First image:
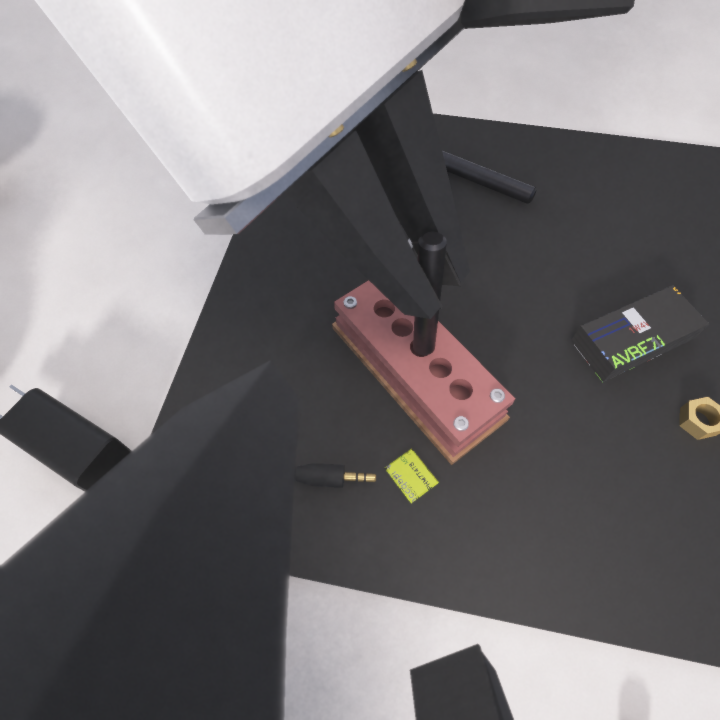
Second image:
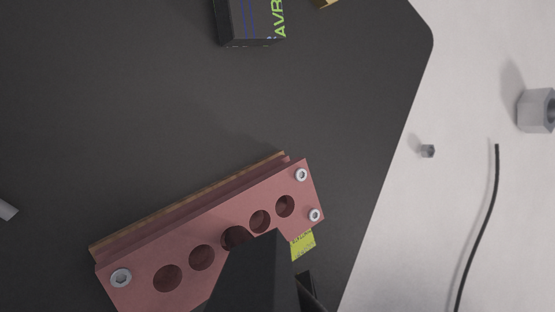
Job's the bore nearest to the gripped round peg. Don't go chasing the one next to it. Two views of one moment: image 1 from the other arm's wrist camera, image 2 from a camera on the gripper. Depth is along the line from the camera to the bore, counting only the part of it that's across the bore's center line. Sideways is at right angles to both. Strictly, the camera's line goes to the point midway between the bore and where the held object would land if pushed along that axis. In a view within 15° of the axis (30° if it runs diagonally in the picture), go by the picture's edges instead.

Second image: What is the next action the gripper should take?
Tilt the gripped round peg's rear end 5 degrees toward the top of the picture and 6 degrees to the far side, pivoting on its leading end. Shift the gripped round peg 1.5 mm toward the bottom of the picture. Then push it straight in.
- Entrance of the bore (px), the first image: [421, 347]
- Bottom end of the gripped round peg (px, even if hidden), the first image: [423, 348]
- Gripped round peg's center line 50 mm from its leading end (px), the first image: [430, 266]
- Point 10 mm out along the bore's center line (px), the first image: [423, 335]
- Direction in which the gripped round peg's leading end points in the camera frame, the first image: [0.04, 0.59, 0.81]
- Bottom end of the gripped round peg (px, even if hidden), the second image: [236, 236]
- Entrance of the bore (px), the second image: [232, 238]
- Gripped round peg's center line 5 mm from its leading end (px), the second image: [239, 241]
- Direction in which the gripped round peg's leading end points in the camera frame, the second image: [-0.40, -0.08, 0.91]
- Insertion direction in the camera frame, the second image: [-0.52, -0.08, 0.85]
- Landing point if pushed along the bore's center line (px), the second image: [235, 236]
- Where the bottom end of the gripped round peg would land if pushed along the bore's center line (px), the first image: [423, 349]
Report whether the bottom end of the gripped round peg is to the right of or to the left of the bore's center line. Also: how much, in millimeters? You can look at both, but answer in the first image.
Right, 1.3 mm
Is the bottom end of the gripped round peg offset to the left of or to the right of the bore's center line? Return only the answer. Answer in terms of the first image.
Right
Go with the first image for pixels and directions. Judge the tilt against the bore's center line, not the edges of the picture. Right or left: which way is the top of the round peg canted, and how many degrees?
Left, 3 degrees
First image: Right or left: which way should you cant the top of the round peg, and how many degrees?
Right, 3 degrees
